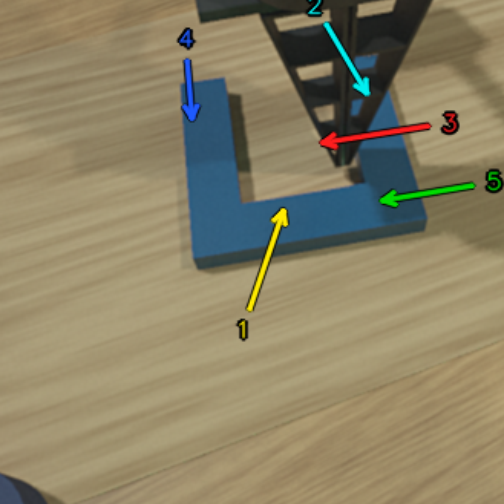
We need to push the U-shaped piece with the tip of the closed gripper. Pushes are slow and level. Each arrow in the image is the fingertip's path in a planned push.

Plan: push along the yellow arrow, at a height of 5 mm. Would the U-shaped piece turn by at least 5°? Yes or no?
No
